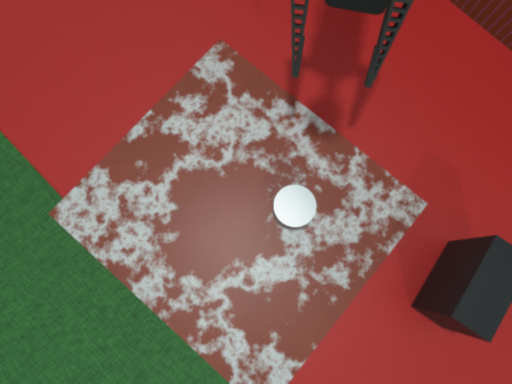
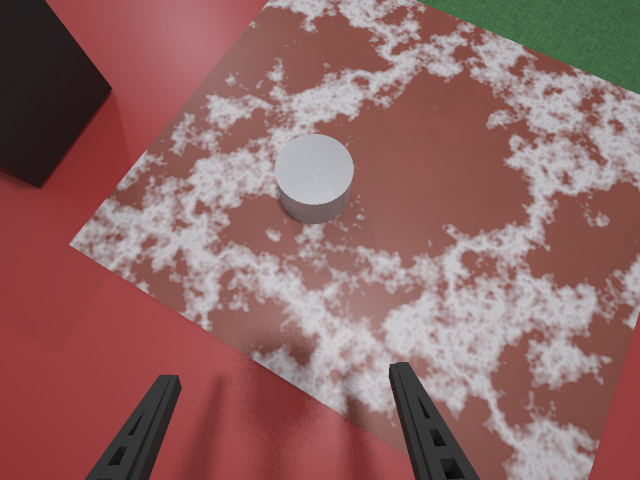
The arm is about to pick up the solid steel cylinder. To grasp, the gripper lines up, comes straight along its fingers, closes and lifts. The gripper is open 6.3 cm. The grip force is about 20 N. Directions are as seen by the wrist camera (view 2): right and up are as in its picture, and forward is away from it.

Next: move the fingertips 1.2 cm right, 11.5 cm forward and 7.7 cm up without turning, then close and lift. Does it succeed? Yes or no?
Yes

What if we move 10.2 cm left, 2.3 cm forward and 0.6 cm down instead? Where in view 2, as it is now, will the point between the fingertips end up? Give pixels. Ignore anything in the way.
(11, 369)

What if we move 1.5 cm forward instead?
(289, 357)
